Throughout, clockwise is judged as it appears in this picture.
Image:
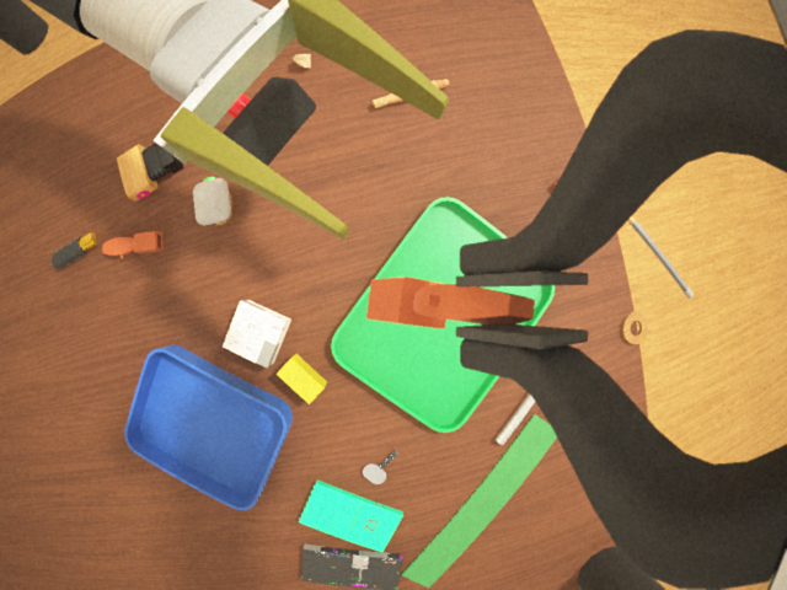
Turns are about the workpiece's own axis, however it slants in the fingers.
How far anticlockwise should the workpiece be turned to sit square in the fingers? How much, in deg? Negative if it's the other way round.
9
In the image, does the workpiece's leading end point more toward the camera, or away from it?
away
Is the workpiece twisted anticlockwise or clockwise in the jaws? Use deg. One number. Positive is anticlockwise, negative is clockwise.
-9
